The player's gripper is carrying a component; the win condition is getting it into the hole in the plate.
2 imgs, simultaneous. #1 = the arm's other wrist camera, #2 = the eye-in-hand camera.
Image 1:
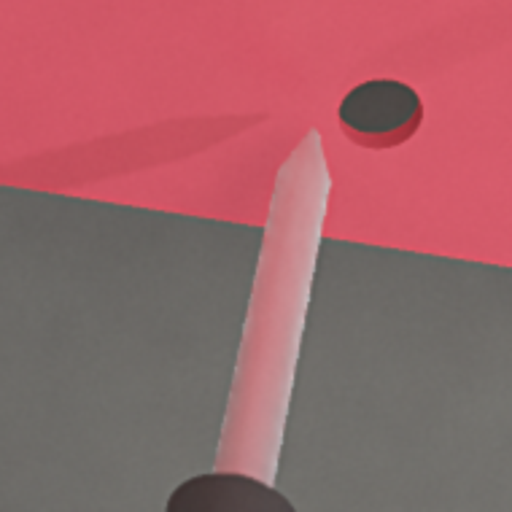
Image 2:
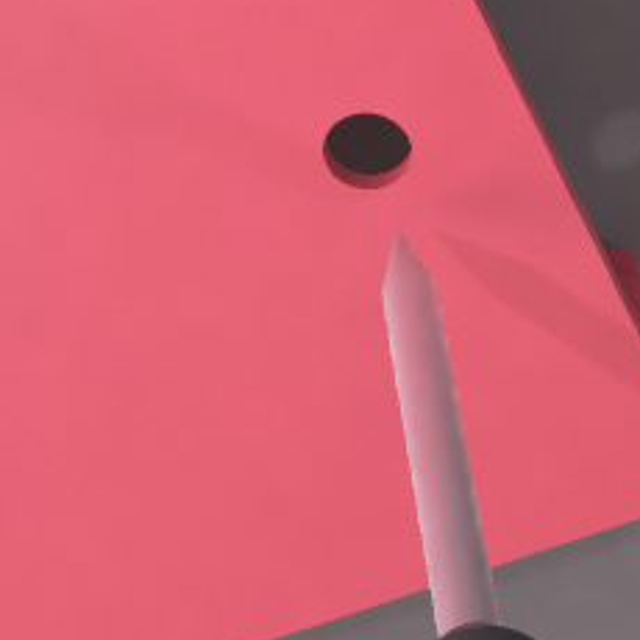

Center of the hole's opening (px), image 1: (380, 114)
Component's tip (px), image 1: (313, 131)
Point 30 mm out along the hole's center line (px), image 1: (445, 399)
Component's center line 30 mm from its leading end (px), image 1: (251, 436)
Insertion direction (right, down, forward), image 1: [0.01, -0.46, 0.89]
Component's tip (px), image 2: (399, 236)
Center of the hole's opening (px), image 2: (367, 151)
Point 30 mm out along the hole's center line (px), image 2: (331, 419)
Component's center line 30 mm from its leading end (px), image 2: (460, 576)
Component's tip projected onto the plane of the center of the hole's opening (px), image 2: (402, 210)
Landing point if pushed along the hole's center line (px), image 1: (308, 104)
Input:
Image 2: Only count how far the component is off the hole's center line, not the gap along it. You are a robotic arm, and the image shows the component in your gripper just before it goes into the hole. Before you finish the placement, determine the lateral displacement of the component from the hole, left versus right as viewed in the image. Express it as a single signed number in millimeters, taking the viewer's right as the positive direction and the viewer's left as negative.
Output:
+2.9 mm
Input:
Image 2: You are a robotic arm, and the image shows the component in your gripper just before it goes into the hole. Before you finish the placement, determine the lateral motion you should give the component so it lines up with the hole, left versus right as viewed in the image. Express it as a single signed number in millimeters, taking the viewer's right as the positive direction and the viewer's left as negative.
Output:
-2.9 mm
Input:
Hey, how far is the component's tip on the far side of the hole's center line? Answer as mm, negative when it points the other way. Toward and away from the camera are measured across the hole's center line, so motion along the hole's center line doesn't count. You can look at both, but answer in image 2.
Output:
4.4
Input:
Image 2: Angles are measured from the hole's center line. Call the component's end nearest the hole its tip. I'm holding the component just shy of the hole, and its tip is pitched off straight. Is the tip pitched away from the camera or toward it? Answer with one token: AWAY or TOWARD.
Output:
TOWARD
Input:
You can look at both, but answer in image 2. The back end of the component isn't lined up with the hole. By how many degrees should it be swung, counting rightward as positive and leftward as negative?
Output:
-11°
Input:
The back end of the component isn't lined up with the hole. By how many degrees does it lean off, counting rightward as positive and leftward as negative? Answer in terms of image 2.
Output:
+11°
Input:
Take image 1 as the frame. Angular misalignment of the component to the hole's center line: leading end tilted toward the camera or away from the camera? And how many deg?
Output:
0°
